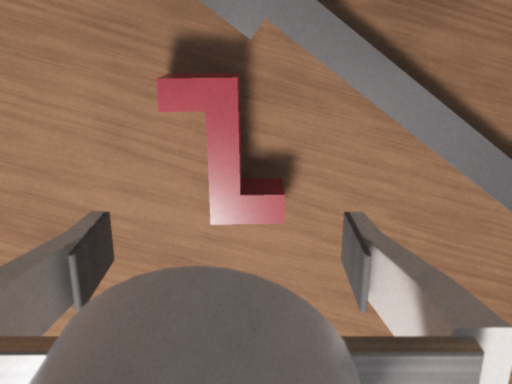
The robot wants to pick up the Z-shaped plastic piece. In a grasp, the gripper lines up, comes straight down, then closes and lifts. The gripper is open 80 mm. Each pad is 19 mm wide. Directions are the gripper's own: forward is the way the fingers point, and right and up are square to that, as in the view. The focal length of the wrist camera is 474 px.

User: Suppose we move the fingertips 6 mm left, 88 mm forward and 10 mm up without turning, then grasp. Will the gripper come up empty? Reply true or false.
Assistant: true

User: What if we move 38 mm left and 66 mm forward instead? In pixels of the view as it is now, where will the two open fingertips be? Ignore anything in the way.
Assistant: [72, 181] and [238, 181]

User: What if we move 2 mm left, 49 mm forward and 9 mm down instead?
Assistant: [141, 211] and [318, 211]
